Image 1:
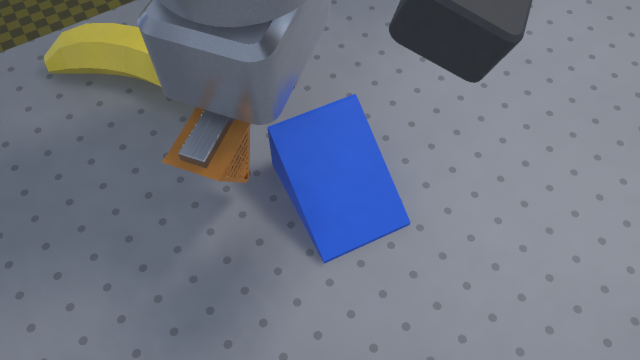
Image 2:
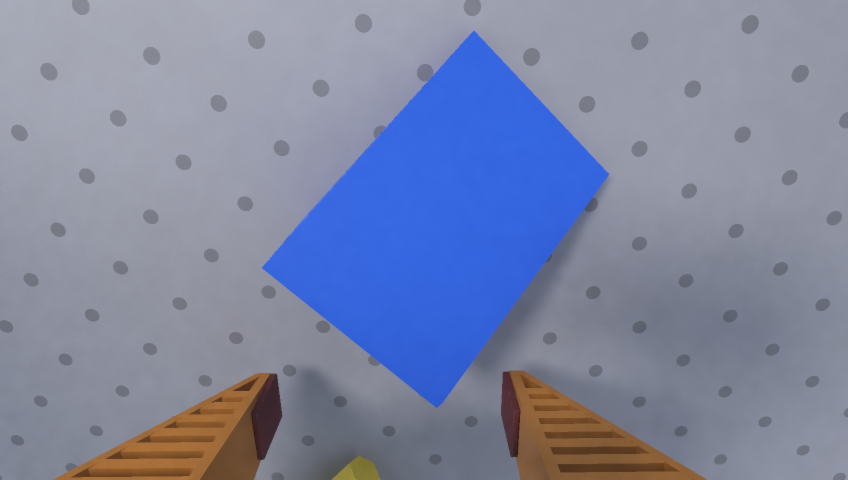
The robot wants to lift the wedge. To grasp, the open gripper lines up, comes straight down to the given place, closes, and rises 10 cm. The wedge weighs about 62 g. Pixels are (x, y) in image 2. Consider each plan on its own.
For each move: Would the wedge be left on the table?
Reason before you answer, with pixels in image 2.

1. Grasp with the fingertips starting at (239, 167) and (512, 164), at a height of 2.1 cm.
Way in: clear.
The fingers overlap it by 0.7 cm from their tips.
They meet a corner or a slope.
That's too steep for friction to hold.
Answer: Yes

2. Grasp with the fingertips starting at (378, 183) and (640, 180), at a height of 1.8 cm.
Way in: a finger hits the wedge at (351, 223).
Answer: Yes
